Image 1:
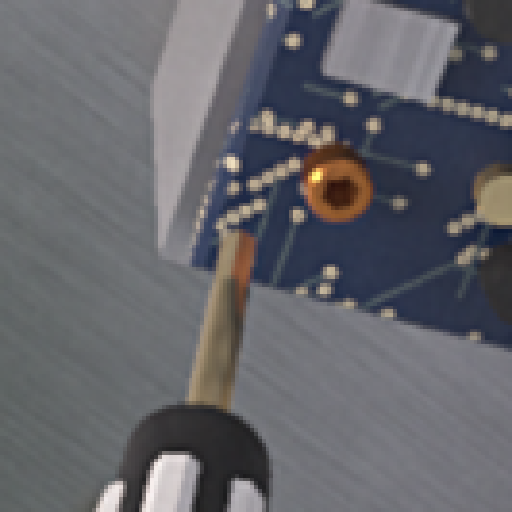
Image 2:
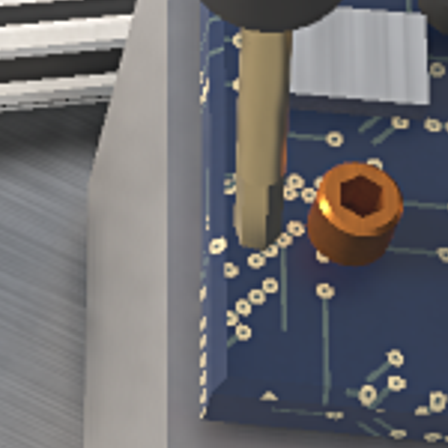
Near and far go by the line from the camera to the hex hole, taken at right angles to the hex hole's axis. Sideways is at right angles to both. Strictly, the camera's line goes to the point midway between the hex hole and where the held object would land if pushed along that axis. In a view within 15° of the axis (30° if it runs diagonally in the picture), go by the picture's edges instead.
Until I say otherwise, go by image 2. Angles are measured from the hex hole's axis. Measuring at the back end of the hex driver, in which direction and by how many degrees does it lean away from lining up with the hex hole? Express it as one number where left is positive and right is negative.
+7°
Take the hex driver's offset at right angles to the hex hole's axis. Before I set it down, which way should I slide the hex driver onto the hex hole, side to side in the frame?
Right
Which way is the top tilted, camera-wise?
Toward the camera.
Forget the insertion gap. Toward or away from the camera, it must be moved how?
Away from the camera
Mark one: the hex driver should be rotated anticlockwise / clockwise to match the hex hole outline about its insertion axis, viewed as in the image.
clockwise
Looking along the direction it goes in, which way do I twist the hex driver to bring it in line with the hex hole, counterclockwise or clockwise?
Twist it 16° clockwise.
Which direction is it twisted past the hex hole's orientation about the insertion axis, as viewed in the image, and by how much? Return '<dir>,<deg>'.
counterclockwise,16
